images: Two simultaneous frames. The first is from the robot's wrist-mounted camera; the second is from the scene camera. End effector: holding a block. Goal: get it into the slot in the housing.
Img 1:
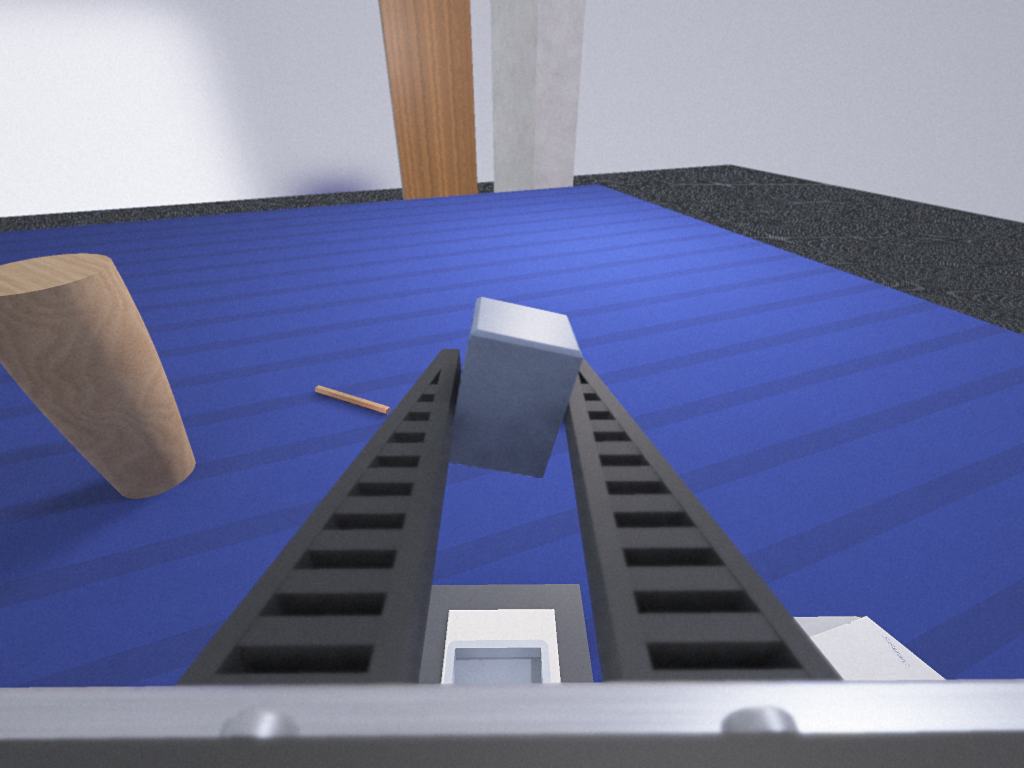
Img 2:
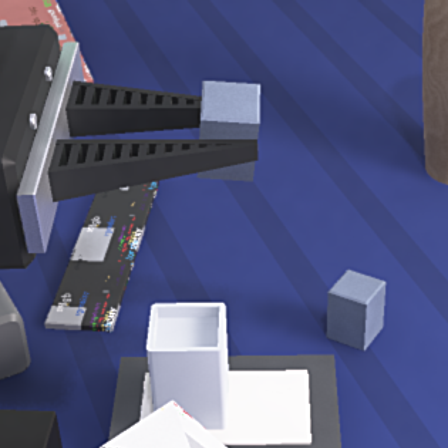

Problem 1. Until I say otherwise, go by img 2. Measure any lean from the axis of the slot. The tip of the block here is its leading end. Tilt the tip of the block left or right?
Right
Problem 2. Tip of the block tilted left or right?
Left
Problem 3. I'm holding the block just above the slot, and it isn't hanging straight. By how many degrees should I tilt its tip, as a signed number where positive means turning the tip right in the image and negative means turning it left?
5°
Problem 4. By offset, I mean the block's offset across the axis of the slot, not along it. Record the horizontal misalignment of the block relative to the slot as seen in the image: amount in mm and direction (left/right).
18.5 mm right
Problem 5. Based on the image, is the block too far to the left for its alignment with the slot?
No
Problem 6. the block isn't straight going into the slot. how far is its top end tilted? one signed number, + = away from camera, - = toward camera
-14°
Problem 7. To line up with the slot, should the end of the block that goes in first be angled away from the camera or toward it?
toward
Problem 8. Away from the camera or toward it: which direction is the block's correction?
Away from the camera.
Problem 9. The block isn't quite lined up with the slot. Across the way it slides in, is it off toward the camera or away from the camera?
toward
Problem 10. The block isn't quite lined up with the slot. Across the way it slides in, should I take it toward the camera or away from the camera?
away
